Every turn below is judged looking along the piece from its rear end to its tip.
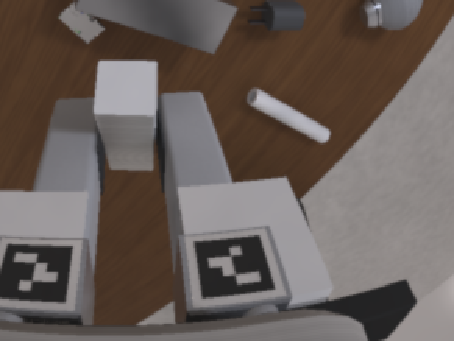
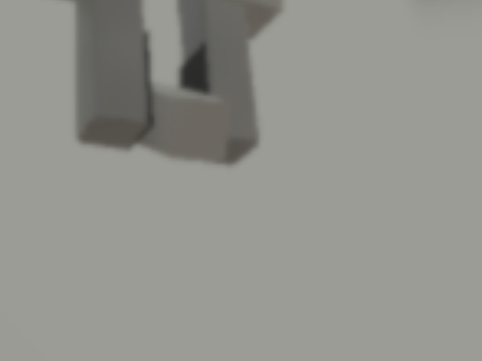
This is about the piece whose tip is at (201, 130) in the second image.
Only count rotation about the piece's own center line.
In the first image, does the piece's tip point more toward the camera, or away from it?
Away
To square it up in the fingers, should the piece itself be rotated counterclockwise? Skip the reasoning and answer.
Yes
